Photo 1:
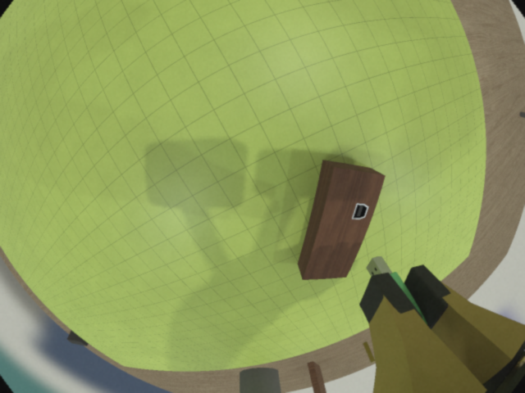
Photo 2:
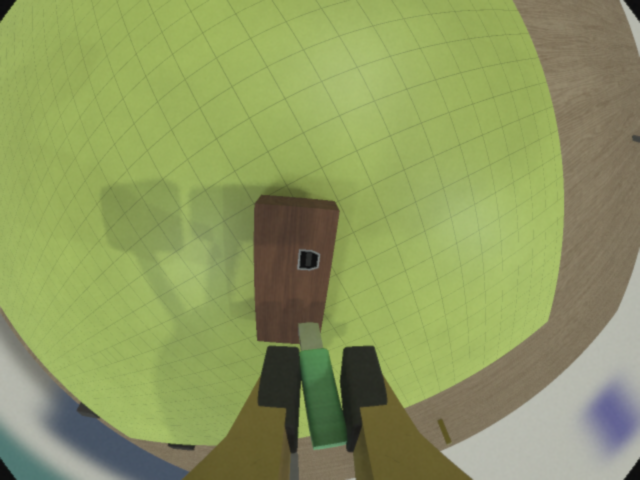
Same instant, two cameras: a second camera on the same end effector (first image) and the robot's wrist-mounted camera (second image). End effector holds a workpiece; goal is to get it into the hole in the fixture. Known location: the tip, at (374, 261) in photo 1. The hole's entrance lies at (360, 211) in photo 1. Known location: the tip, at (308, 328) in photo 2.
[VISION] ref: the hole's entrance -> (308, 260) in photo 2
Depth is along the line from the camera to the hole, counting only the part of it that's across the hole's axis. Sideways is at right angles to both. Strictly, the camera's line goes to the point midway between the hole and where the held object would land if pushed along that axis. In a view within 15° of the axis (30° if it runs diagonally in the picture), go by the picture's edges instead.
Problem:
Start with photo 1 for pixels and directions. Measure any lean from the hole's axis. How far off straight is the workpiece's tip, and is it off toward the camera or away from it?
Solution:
12.2°, toward the camera

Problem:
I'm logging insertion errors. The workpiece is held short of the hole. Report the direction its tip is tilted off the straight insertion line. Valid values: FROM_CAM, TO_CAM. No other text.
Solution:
TO_CAM

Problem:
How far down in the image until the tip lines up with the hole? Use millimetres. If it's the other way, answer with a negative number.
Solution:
-11.9

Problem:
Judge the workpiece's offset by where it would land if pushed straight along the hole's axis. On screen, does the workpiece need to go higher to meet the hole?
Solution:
Yes
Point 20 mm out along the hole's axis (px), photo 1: (379, 230)
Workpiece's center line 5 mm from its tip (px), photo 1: (378, 268)
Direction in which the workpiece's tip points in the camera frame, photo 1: [-0.17, -0.56, 0.81]
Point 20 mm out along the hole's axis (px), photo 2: (310, 286)
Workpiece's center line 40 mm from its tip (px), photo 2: (328, 435)
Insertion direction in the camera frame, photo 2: [-0.07, -0.39, 0.92]
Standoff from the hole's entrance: 25.8 mm
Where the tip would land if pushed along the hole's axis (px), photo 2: (306, 289)
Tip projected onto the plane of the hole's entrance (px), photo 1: (353, 233)
